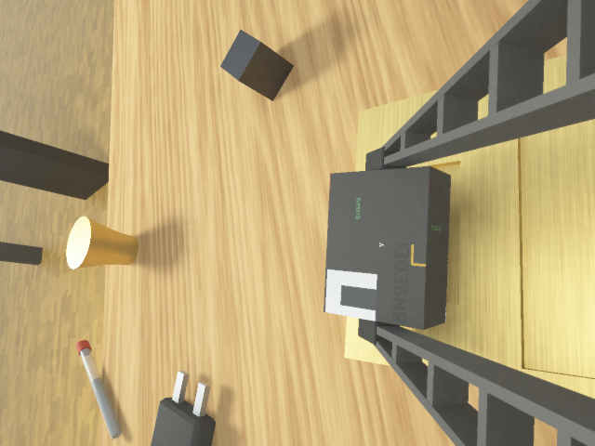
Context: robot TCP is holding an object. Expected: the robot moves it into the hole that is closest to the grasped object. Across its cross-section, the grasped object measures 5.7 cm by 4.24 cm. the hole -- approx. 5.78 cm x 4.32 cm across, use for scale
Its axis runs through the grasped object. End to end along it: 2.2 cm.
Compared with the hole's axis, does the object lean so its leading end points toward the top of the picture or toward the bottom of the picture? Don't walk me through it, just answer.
Up
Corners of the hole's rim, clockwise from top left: (368, 174), (460, 160), (459, 304), (362, 298)
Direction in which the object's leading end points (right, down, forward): [0.63, 0.06, 0.78]
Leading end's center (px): (397, 245)
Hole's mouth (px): (408, 232)
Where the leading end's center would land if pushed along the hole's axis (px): (404, 247)
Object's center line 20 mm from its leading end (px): (374, 244)
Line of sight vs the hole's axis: 28°
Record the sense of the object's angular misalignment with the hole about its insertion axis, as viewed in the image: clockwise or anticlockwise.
clockwise
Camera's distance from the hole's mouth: 18.7 cm
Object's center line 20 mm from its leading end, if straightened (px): (373, 237)
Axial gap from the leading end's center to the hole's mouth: 5.8 mm
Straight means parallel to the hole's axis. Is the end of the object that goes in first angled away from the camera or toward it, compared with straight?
away
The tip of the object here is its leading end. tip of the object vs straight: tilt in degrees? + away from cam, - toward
+4°
